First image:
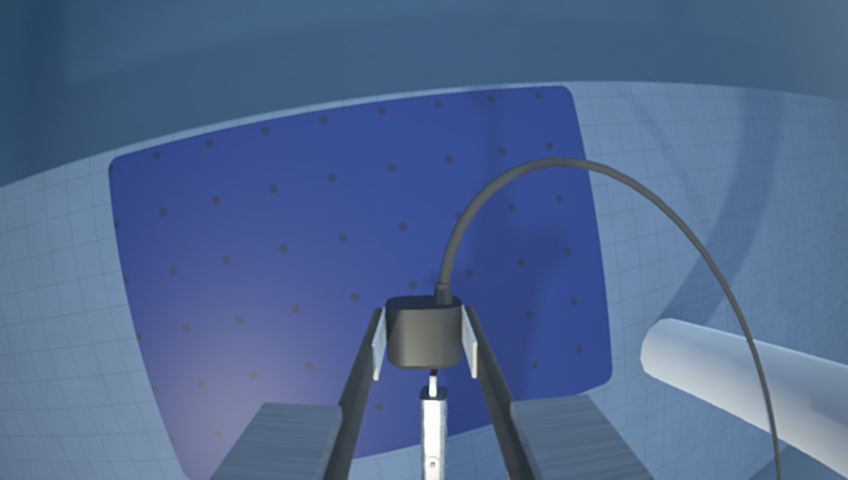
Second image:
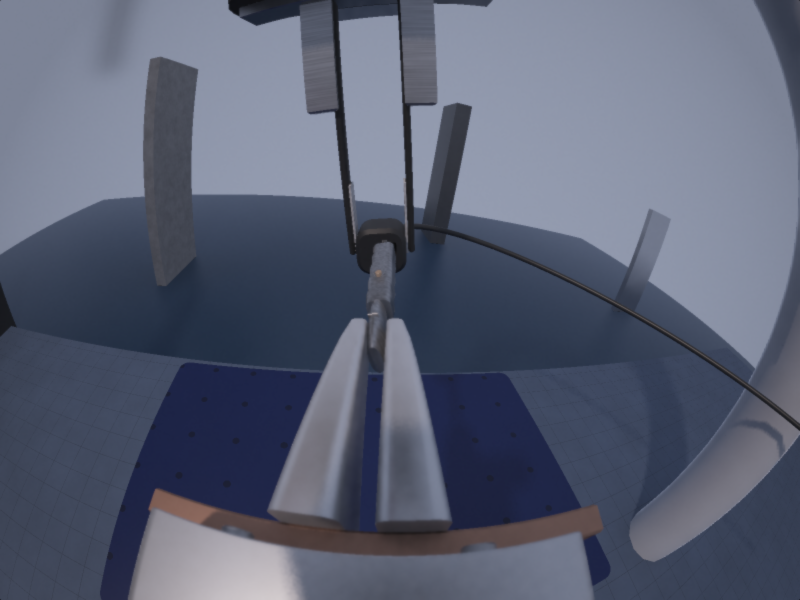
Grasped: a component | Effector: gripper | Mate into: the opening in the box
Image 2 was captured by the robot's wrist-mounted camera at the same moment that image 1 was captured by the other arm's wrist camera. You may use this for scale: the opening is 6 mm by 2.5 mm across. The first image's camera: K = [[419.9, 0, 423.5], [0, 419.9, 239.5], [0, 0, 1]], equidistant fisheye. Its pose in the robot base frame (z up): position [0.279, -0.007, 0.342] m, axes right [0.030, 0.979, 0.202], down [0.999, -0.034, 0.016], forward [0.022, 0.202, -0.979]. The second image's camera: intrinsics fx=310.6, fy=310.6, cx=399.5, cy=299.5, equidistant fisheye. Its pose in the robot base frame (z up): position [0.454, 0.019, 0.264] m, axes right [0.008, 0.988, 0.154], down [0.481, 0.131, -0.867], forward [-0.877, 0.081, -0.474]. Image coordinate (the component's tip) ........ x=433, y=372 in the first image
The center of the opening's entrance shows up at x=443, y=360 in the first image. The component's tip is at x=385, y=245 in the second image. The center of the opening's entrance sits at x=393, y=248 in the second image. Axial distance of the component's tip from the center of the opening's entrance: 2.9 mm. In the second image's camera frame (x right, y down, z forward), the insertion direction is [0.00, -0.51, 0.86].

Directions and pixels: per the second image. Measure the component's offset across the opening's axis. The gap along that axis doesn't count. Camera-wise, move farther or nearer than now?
Farther
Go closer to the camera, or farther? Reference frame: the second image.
Farther.
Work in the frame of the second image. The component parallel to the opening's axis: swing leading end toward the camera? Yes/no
No
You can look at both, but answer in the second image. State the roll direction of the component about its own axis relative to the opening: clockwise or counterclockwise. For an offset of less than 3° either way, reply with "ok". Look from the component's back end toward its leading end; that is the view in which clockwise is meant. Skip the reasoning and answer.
Counterclockwise
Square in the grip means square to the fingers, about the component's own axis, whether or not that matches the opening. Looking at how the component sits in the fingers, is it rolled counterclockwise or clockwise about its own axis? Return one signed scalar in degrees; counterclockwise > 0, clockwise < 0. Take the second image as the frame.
10
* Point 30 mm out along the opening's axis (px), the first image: x=444, y=441
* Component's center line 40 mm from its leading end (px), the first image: x=434, y=469
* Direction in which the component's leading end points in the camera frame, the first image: [-0.02, -0.99, -0.16]
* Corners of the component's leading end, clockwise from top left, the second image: x=381, y=240, x=386, y=239, x=389, y=250, x=384, y=251
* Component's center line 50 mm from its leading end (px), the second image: x=379, y=317
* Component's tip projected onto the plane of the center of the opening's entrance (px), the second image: x=385, y=243
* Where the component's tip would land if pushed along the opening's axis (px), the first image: x=433, y=363
